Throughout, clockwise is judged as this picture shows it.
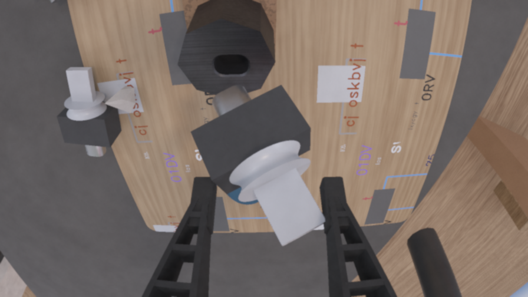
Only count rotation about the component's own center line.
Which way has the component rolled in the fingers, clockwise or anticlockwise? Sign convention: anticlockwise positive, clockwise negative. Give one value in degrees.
9
